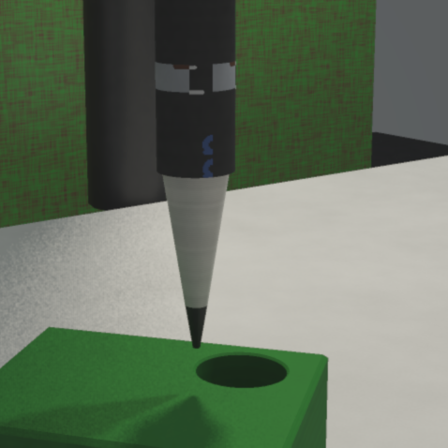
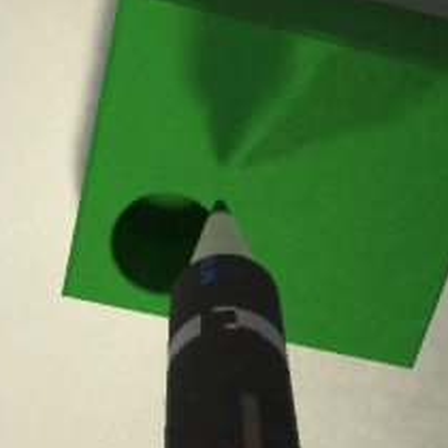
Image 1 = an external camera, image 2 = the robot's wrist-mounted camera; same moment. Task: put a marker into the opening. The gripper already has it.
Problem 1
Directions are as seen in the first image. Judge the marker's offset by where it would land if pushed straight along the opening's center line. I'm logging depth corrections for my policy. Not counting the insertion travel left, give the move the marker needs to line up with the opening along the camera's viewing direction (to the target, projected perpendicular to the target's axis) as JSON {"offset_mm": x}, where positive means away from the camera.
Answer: {"offset_mm": 14.2}
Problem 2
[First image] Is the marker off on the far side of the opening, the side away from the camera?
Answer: No
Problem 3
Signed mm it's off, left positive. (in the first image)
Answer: 11.4 mm
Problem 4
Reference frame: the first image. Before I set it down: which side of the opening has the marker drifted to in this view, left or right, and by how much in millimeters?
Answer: Left, 11.4 millimeters
